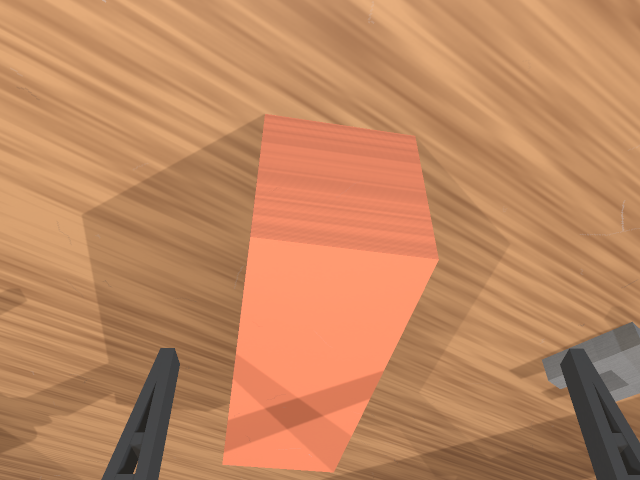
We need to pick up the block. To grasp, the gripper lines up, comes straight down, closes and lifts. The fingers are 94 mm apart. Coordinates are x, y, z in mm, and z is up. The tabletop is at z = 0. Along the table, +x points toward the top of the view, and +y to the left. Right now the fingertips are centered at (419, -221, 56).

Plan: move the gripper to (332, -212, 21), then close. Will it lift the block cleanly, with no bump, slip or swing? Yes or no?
Yes
